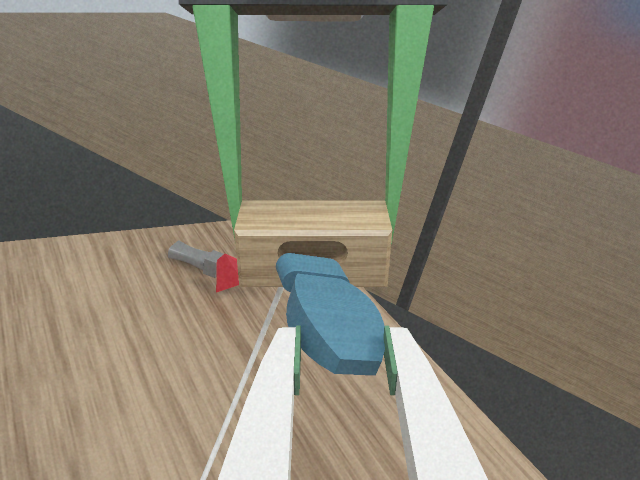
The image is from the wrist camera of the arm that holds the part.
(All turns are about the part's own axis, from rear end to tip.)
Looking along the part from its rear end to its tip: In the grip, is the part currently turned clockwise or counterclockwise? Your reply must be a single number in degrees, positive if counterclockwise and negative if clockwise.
-18
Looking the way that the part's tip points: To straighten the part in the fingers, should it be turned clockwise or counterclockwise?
counterclockwise
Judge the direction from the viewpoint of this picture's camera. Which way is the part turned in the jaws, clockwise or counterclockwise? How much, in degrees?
18° clockwise
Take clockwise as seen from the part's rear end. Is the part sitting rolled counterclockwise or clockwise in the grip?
clockwise
